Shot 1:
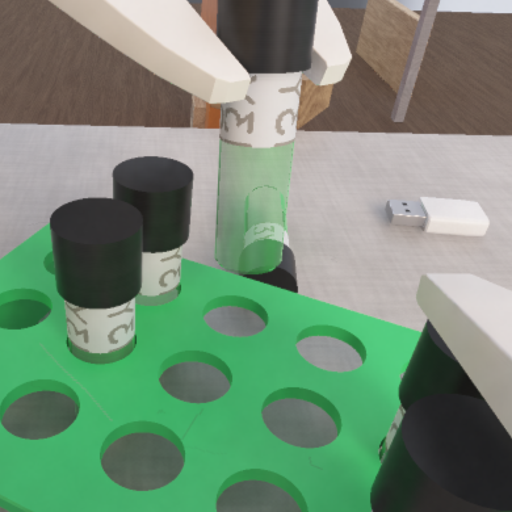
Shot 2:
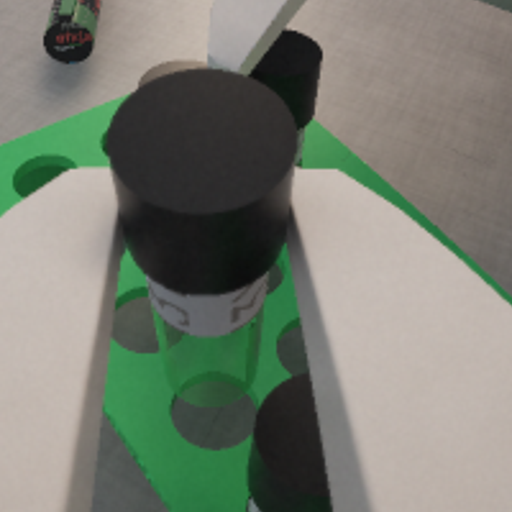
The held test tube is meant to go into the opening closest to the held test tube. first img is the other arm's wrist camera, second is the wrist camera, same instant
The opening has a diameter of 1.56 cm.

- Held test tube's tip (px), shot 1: [247, 261]
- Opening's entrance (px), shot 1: [235, 315]
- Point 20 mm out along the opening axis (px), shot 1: [246, 243]
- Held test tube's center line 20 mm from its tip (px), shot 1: [254, 171]
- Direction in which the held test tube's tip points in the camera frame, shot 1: [0.01, 0.86, 0.52]
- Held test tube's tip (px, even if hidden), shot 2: [210, 365]
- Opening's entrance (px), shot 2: [215, 409]
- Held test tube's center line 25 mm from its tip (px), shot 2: [207, 289]
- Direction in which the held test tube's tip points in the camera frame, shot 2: [0.04, 0.55, 0.83]
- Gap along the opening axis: 15.0 mm
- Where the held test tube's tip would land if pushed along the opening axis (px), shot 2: [208, 409]
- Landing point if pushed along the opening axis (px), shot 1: [239, 313]
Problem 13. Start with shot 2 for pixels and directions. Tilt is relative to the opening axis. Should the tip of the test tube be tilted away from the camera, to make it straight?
No
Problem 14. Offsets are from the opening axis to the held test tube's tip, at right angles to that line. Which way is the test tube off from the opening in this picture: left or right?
left
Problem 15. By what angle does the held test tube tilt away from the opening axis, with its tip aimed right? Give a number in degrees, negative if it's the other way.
1.7
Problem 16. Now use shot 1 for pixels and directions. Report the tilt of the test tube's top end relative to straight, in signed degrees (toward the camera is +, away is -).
-8.0°
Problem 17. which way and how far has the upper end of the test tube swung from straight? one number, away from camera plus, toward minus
+8.0°
